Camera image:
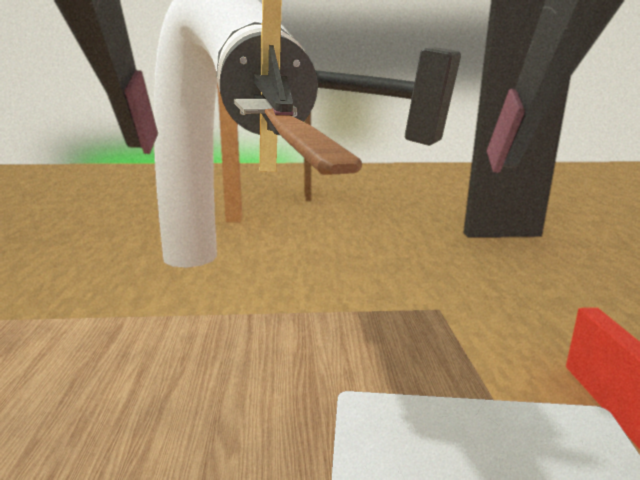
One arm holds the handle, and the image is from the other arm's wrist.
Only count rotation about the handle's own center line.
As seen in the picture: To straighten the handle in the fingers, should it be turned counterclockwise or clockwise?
clockwise
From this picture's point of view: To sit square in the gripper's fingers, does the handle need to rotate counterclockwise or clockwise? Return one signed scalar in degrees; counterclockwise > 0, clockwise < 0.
-2
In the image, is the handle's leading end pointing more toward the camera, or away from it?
toward
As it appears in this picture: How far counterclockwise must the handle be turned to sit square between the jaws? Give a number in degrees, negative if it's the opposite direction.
-2
